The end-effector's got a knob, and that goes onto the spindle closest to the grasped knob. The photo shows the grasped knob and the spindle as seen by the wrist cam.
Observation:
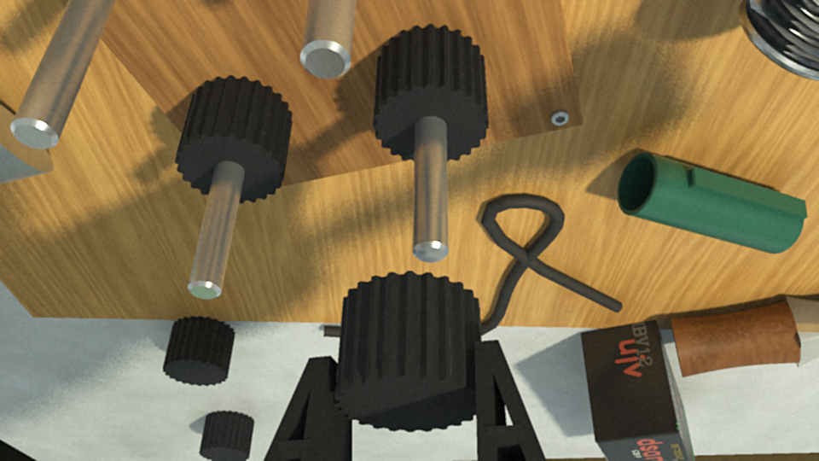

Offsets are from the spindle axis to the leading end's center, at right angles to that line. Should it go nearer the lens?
Yes
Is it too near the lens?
No
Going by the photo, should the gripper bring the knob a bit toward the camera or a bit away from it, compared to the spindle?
A bit toward the camera, 2 mm.
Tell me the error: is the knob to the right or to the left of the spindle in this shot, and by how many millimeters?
To the left, 4 millimeters
